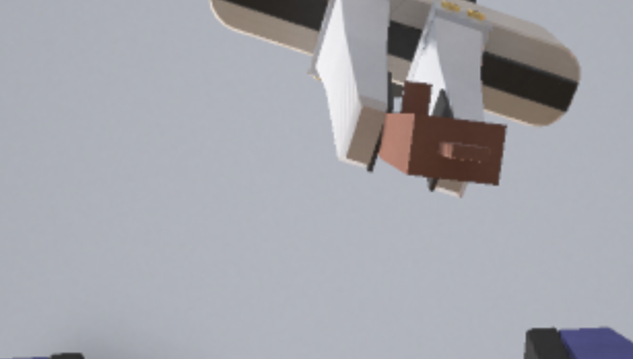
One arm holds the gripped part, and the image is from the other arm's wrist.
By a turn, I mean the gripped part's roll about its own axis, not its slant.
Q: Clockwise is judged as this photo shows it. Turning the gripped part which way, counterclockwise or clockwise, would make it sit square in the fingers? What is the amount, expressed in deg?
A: clockwise, 10°
